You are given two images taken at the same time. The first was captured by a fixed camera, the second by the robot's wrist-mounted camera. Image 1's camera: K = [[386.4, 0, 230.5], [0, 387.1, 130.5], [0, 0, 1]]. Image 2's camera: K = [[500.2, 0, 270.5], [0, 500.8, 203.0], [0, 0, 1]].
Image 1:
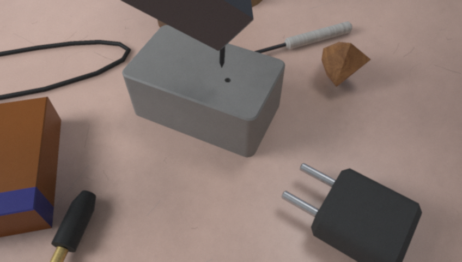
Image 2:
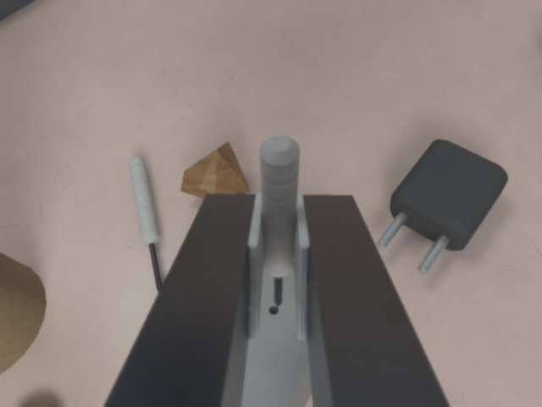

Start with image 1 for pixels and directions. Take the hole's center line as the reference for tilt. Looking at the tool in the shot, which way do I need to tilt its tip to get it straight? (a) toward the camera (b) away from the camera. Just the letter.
a
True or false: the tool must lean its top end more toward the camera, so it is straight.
False
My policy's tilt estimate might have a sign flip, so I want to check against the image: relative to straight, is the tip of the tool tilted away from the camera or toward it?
The tip is tilted away from the camera.
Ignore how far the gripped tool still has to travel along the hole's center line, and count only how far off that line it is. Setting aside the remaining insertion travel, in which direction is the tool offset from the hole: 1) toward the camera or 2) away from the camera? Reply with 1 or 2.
1
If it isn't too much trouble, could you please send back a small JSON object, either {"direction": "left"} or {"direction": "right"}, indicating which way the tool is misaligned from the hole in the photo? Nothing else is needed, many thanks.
{"direction": "left"}
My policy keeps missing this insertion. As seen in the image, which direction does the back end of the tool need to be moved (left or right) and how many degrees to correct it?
Left, 3 degrees
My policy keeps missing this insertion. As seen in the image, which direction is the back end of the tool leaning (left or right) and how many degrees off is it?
Right, 3 degrees
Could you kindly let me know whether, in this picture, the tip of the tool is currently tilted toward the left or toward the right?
The tip is tilted toward the left.
